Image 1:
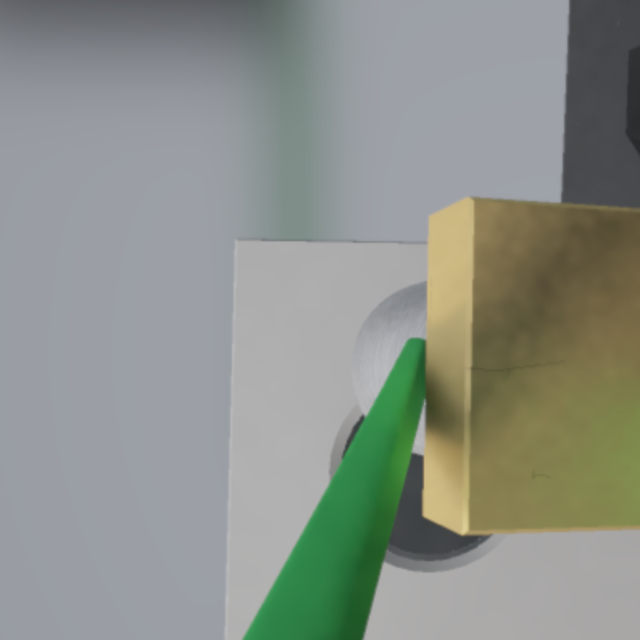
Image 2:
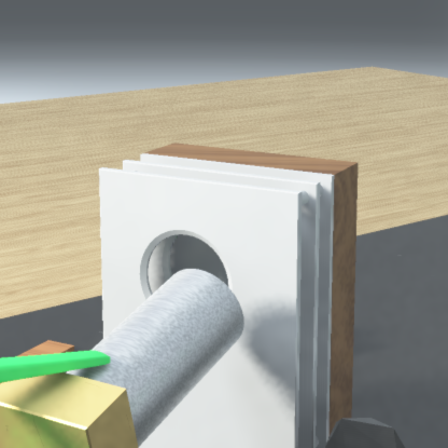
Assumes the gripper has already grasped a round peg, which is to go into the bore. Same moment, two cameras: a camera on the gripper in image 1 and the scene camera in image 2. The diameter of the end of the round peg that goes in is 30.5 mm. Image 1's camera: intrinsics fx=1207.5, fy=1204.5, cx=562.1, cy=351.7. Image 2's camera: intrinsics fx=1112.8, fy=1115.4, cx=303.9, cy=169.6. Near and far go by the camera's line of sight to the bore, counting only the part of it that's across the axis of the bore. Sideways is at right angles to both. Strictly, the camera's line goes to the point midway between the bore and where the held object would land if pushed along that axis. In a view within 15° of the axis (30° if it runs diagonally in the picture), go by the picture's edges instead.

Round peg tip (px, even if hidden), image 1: [435, 368]
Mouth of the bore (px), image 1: [430, 471]
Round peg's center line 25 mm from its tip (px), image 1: [474, 368]
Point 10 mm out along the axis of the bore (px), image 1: [429, 471]
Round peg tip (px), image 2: [207, 305]
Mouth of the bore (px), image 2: [185, 281]
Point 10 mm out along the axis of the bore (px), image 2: [170, 289]
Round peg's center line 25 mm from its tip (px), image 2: [166, 346]
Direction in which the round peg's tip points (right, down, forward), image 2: [0.46, -0.43, 0.78]
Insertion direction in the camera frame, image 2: [0.41, -0.19, 0.89]
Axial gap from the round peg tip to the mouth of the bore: 16.4 mm
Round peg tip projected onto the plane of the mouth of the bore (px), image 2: [230, 291]
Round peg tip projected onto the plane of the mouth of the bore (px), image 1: [436, 375]

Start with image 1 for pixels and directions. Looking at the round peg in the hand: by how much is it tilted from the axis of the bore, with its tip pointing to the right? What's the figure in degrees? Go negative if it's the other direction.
-14.9

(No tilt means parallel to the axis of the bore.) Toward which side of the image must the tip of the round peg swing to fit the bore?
Right

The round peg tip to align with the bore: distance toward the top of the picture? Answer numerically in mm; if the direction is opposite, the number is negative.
-18.2
